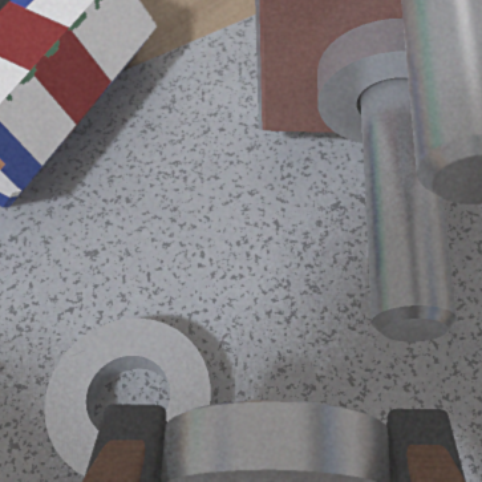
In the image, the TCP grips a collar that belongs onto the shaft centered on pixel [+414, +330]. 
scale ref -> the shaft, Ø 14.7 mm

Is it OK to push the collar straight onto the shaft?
No. Move the collar 22.3 mm right and 12.3 mm away from the camera. Then push it straight on.
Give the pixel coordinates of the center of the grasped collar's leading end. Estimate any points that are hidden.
(276, 429)
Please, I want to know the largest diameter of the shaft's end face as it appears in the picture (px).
67 px
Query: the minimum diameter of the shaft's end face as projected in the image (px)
23 px
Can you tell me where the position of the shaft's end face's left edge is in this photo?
(381, 331)
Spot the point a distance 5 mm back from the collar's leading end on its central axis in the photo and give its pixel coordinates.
(276, 465)
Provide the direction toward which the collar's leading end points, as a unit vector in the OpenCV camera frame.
[0.01, -0.85, 0.53]
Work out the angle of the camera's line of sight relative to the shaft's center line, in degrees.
70.0 deg
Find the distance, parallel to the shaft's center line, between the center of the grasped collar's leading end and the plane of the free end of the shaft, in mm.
19.3 mm
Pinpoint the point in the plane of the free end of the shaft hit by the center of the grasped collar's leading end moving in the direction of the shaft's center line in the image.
(279, 305)
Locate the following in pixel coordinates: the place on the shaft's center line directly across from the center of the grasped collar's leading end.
(423, 447)
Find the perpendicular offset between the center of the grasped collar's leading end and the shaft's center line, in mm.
25.5 mm
